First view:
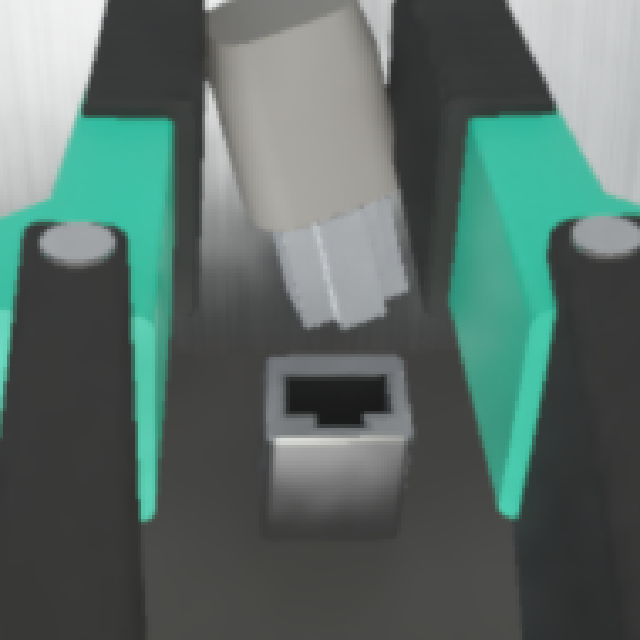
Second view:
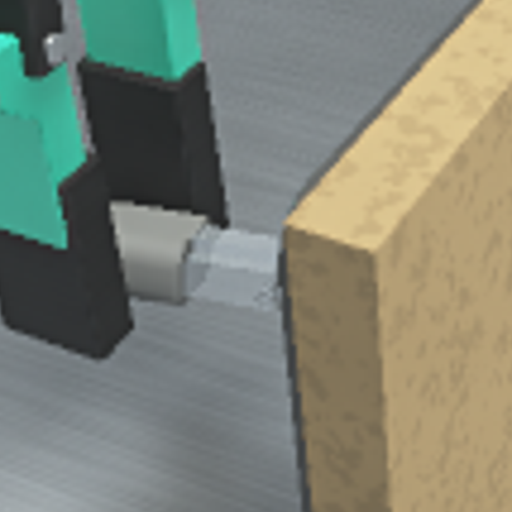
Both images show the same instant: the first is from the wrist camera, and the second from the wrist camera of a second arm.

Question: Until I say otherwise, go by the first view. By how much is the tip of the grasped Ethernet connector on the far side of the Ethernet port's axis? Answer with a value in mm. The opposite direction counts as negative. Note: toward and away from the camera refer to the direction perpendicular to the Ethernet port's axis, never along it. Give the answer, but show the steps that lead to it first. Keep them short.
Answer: The first view: tip at (348, 294), Ethernet port at (337, 395)
The second view: tip at (282, 276), Ethernet port at (372, 315)
Let g be the gap along the axis, d the offset away from the first view's camera, and s the offset to the right in the first view
s ≈ 0.2 mm
In the first view it looks 11.3 mm out along the axis: 0.75 g + 0.66 d = 11.3
In the second view it looks 15.9 mm out along the axis: 0.92 g - 0.31 d - 0.23 s = 15.9
Solving: g = 16.7 mm, d = -1.9 mm
Answer: -1.9

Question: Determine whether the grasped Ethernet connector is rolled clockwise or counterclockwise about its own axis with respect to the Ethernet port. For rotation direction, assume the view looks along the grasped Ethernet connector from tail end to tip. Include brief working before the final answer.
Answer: Across its tip, its midline runs from (298, 313) to (397, 275)
Matched to the Ethernet port, that would run from (296, 304) to (400, 283)
So it's rolled about 15° counterclockwise
Answer: Counterclockwise

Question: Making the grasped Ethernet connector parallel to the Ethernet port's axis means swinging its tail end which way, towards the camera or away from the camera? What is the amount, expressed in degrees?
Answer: Away, 4°

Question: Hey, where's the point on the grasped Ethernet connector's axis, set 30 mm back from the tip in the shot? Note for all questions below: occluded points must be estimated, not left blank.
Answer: (293, 69)

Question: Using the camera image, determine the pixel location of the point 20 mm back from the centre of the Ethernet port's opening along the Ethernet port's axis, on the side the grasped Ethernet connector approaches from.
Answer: (349, 260)

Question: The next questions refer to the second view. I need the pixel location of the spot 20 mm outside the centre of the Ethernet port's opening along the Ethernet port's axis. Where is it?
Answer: (266, 279)

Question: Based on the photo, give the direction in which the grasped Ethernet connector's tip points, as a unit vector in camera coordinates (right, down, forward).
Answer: [0.97, 0.12, -0.22]

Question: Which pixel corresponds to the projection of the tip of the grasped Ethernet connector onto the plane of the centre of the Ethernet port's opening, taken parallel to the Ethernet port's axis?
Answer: (372, 306)

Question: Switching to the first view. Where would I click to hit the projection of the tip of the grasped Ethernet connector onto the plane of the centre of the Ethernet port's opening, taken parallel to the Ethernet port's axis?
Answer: (338, 405)
